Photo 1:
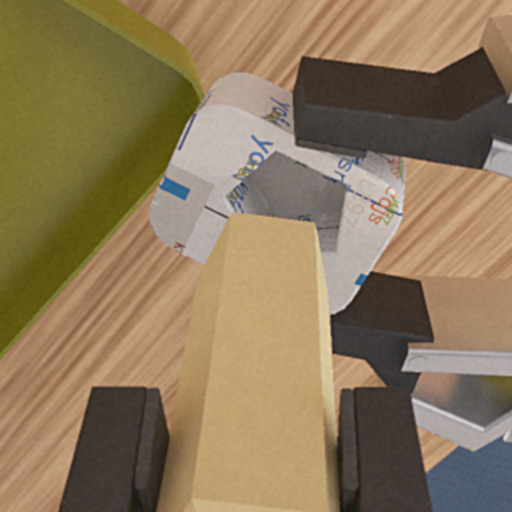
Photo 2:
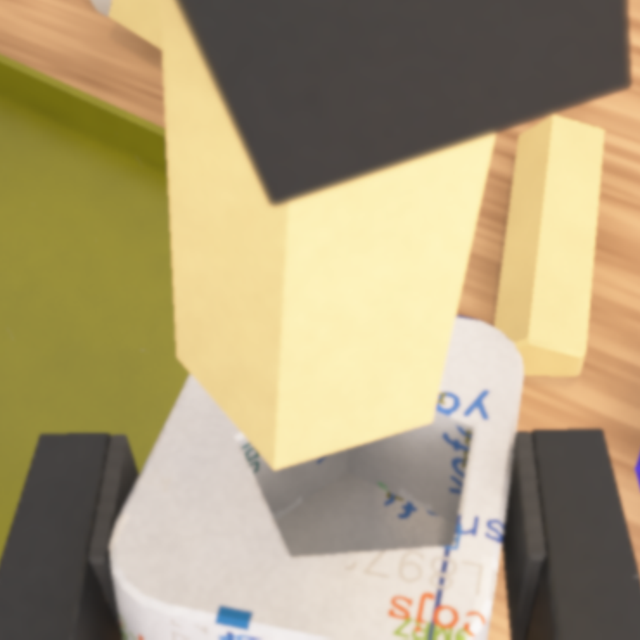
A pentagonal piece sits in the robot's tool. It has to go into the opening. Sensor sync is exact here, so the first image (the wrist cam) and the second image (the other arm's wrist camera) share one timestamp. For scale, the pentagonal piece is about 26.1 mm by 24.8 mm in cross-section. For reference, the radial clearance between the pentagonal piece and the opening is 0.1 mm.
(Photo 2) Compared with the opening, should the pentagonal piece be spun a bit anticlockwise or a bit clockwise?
clockwise
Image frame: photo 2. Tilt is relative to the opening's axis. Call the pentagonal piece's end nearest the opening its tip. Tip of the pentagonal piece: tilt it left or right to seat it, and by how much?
Right by 3°
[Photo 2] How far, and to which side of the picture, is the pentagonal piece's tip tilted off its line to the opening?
3° to the left
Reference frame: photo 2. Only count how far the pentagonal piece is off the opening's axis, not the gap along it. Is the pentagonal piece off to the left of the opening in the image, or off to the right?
It's off to the left.
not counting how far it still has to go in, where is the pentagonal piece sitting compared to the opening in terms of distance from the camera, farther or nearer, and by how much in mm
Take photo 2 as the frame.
farther, 1.1 mm
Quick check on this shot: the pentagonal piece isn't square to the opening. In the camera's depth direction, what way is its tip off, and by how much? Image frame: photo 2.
Away from the camera, 8°
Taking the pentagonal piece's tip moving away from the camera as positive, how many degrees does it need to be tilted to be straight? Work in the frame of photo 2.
-8°
